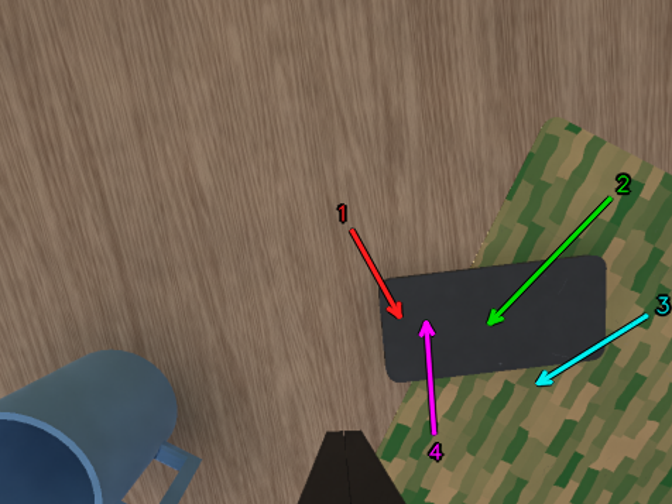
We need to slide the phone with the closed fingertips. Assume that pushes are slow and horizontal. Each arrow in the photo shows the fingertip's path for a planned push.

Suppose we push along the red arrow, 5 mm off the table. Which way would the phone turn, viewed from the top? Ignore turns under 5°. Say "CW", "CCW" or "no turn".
CCW
